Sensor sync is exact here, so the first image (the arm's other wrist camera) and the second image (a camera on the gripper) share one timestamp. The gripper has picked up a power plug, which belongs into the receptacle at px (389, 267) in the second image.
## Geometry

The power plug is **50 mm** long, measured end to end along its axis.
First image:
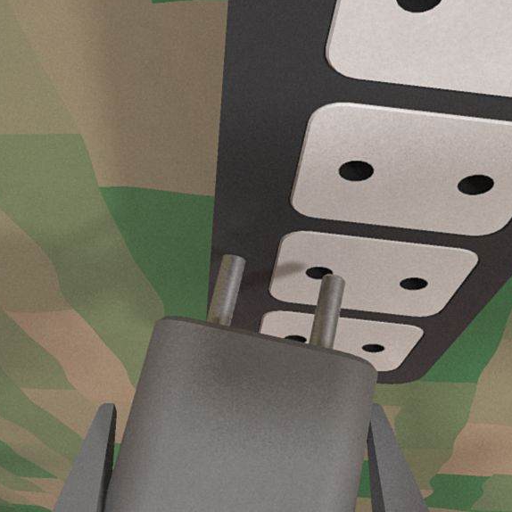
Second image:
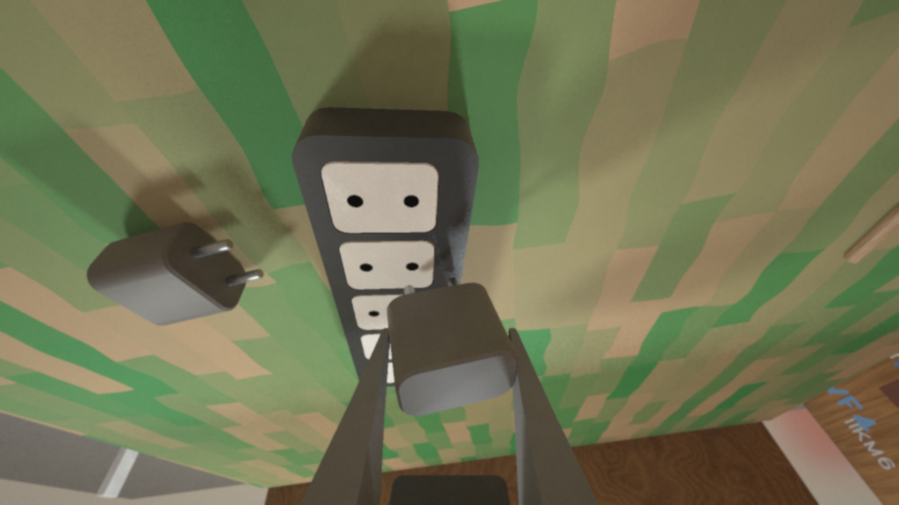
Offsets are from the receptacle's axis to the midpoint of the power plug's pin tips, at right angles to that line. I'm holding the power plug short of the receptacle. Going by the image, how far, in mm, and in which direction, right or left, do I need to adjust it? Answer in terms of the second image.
17.3 mm, left
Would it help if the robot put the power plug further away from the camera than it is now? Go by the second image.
No
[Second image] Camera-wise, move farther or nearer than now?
Nearer
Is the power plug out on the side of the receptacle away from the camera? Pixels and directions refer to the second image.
Yes
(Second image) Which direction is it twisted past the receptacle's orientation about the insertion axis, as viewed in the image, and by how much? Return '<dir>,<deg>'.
counterclockwise,4
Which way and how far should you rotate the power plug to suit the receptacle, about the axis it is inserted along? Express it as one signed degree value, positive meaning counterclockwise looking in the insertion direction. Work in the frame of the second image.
-4°
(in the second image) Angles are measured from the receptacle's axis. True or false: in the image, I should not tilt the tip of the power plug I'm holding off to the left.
True
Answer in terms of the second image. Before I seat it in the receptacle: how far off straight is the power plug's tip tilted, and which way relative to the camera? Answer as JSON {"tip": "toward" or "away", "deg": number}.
{"tip": "away", "deg": 11}
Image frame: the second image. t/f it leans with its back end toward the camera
true
